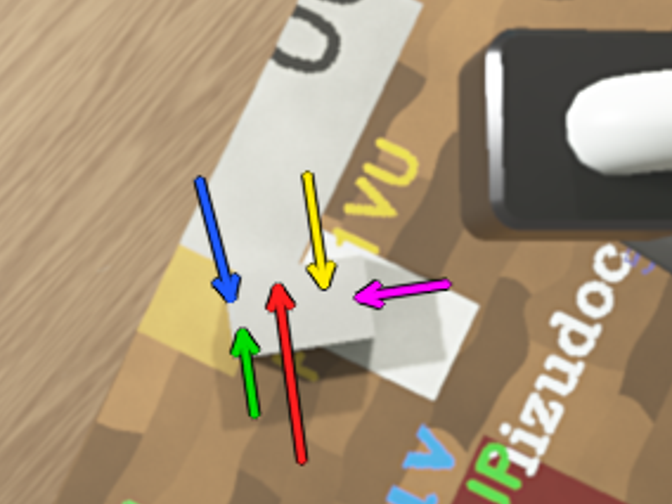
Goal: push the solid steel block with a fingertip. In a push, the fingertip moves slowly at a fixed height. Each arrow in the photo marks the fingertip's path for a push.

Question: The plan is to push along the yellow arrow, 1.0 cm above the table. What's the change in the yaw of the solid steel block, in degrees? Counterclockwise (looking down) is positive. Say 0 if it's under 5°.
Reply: -28
